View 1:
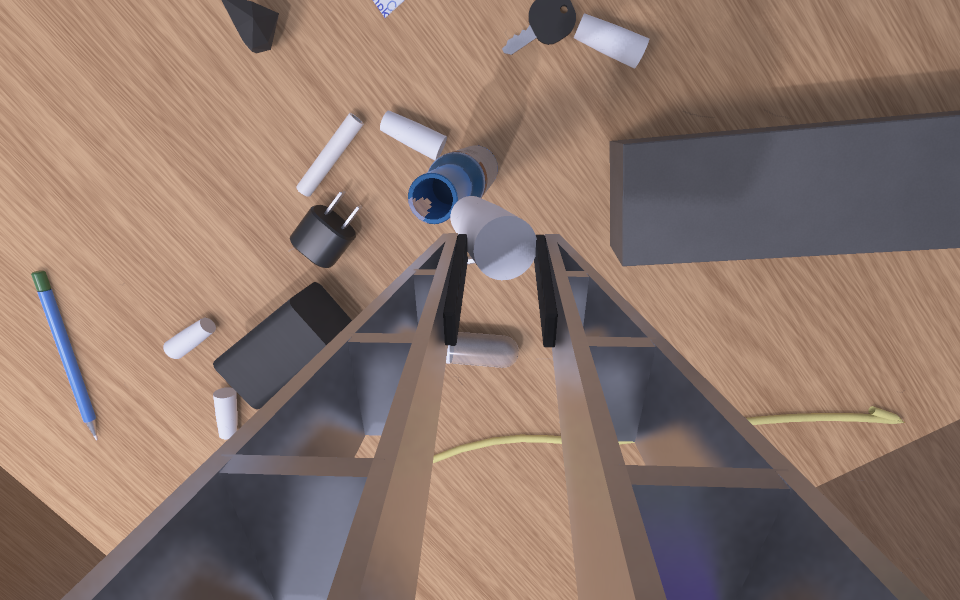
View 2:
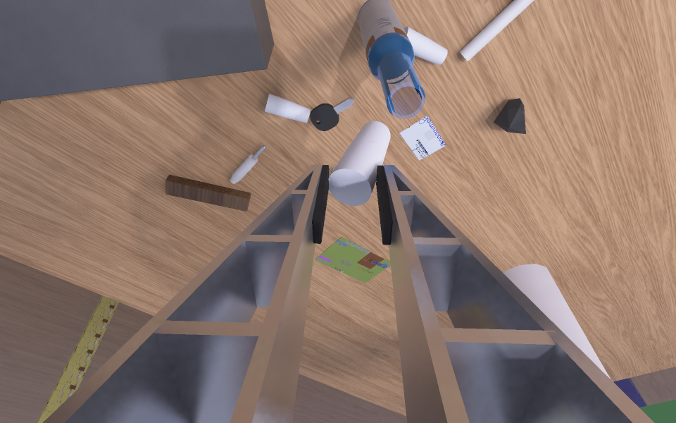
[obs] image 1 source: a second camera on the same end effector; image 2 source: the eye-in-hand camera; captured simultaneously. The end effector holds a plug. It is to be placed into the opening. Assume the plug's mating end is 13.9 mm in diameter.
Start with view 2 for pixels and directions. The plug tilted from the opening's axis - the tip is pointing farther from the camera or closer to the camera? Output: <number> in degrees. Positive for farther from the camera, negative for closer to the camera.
9

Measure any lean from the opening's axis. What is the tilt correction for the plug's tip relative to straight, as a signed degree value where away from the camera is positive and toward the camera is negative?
-9°

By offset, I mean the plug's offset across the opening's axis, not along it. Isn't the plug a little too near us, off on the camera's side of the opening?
Yes

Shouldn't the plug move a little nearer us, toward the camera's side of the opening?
No

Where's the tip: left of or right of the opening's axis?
left

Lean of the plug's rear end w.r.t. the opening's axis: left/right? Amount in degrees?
18 deg left
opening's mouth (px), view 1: [432, 199]
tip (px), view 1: [470, 216]
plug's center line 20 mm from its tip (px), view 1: [488, 232]
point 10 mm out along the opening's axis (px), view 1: [426, 203]
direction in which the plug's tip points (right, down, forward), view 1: [-0.24, -0.35, 0.90]
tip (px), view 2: [375, 134]
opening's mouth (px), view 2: [406, 101]
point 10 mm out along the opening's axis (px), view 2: [410, 112]
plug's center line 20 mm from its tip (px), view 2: [361, 162]
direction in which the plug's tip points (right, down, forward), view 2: [0.32, -0.64, 0.70]
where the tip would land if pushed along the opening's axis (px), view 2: [369, 100]
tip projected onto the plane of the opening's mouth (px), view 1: [481, 202]

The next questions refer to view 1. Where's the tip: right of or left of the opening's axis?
right

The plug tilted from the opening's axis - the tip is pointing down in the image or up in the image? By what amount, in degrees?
2 deg up
